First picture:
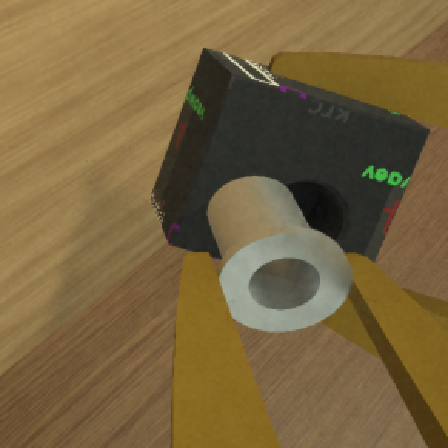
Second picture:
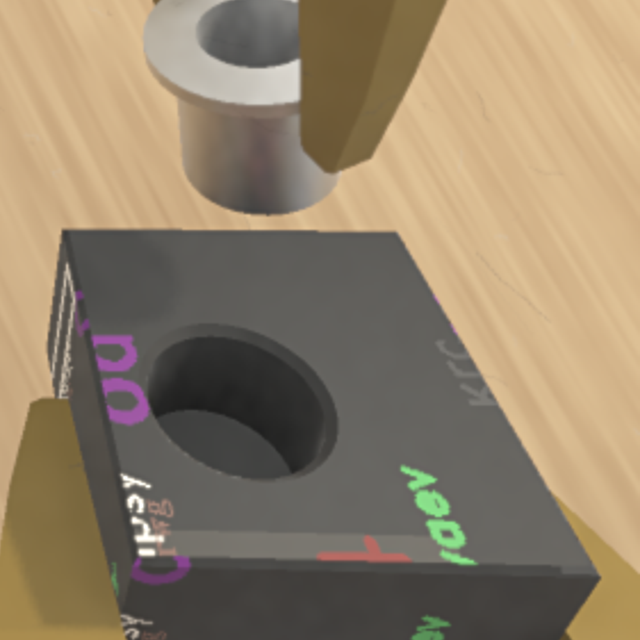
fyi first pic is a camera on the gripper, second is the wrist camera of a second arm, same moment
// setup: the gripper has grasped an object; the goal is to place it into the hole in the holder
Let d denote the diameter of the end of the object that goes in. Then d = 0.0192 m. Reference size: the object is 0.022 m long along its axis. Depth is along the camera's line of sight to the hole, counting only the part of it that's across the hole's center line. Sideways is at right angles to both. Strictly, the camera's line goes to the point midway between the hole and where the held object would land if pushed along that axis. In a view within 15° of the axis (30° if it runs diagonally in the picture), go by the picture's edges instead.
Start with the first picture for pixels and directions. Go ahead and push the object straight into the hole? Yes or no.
No. Tilt the object's rear end 8 degrees right and 11 degrees toward the camera, pivoting on its leading end. Move the object 8.3 mm right and 21.8 mm away from the camera. Then push it straight in.
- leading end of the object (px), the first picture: (250, 210)
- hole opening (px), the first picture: (303, 221)
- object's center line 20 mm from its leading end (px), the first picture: (281, 277)
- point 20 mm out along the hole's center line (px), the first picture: (339, 264)
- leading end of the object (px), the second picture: (259, 160)
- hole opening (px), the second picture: (235, 397)
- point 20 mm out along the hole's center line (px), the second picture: (269, 281)
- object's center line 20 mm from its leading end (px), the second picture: (257, 41)
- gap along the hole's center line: 18.6 mm
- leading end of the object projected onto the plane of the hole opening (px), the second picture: (233, 262)
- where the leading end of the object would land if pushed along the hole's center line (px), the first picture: (226, 175)

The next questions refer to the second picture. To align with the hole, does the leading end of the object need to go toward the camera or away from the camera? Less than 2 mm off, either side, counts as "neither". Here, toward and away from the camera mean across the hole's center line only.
toward
